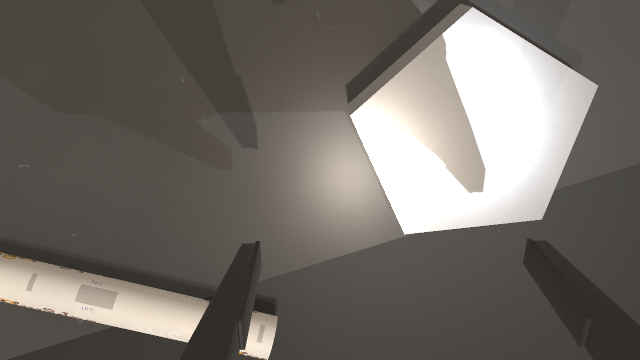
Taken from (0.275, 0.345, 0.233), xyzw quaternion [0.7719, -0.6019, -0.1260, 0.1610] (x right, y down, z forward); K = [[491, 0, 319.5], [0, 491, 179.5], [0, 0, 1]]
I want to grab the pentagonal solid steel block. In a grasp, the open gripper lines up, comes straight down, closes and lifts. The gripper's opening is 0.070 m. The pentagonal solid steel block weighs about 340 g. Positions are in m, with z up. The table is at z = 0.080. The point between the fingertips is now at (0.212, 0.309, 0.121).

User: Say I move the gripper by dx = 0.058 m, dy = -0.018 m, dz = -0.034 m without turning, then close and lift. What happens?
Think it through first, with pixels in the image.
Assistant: Open fingertips: (375, 36) and (619, 34)
Their height above the table: 0.007 m
Way in: clear.
The fingers overlap it by 0.006 m from their tips.
They meet a corner or a slope.
That's too steep for friction to hold.
Answer: It slips out as the fingers close.
